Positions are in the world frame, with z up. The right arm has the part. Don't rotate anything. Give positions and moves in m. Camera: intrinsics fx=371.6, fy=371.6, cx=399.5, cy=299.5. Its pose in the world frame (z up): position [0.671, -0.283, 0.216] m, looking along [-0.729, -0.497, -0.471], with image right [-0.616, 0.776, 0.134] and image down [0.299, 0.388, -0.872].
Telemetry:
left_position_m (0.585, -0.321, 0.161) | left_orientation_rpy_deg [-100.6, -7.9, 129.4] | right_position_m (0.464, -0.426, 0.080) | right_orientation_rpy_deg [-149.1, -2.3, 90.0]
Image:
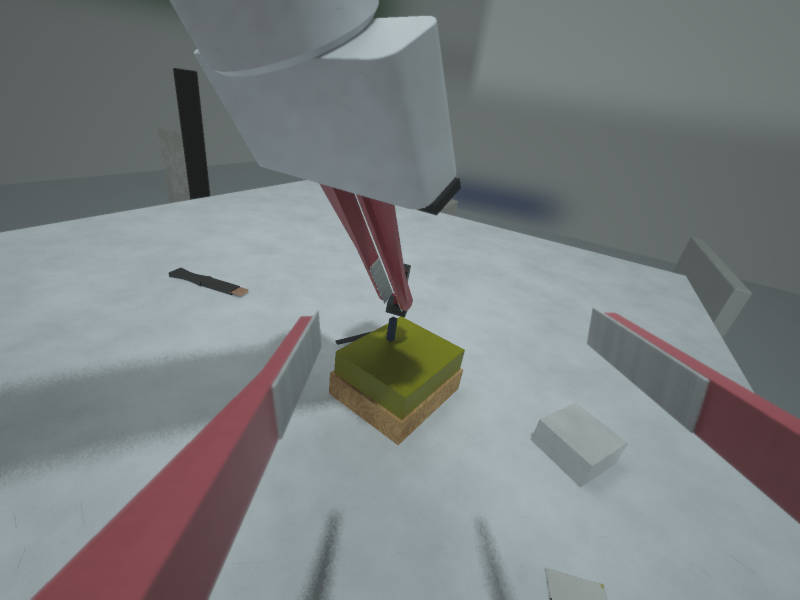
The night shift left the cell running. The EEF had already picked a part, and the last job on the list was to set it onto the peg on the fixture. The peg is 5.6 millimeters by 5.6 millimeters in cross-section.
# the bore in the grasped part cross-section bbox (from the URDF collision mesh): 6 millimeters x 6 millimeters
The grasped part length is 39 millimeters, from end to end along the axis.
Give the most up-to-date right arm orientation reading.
[-149.1, -2.3, 90.0]

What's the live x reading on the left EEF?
0.585
